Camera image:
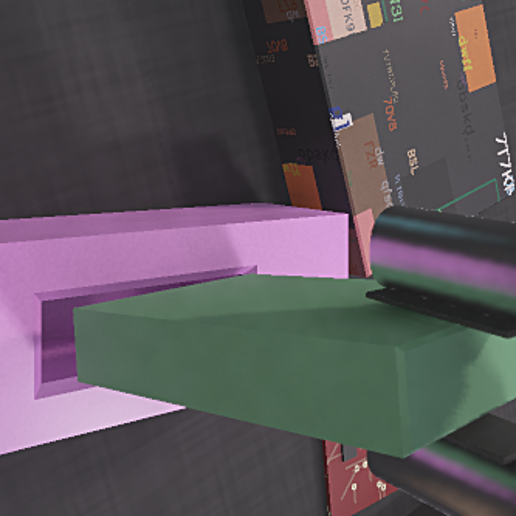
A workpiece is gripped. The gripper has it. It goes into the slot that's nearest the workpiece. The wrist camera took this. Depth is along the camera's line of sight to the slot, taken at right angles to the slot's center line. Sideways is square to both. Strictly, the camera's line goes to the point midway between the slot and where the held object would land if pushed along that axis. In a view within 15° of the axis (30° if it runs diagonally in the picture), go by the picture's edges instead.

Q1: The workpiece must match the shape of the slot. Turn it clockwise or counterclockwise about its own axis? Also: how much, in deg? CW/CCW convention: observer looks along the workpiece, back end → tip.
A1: clockwise, 1.1 deg

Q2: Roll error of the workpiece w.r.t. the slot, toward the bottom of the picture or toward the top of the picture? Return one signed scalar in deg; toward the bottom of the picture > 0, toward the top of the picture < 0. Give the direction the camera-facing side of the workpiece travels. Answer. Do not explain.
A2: +1.1

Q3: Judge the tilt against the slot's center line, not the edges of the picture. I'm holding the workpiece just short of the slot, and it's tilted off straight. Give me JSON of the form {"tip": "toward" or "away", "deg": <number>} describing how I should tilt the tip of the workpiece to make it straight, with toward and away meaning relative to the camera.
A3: {"tip": "away", "deg": 4.9}

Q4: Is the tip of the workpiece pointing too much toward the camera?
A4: Yes

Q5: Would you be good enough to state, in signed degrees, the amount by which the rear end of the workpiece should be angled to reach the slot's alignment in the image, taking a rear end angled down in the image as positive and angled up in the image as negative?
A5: +8.6°

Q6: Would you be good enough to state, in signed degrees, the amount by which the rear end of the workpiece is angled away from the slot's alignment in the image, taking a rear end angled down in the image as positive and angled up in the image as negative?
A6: -8.6°

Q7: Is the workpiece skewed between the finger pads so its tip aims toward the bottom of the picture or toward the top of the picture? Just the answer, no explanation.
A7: down

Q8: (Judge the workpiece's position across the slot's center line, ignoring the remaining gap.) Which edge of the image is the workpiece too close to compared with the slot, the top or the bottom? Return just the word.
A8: top

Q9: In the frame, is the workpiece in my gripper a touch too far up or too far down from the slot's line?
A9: up
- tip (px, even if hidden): (171, 321)
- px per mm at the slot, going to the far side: 4.5
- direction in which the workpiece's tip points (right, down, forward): [-0.74, 0.06, 0.66]
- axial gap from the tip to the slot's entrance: 4.5 mm
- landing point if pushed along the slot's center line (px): (159, 317)
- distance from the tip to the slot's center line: 1.7 mm
